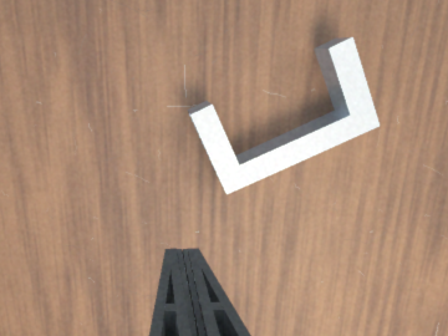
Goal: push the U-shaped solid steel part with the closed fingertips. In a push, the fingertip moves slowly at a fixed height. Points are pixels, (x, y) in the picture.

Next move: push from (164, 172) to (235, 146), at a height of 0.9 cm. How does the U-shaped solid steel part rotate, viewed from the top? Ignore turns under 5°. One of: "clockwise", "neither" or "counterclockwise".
neither
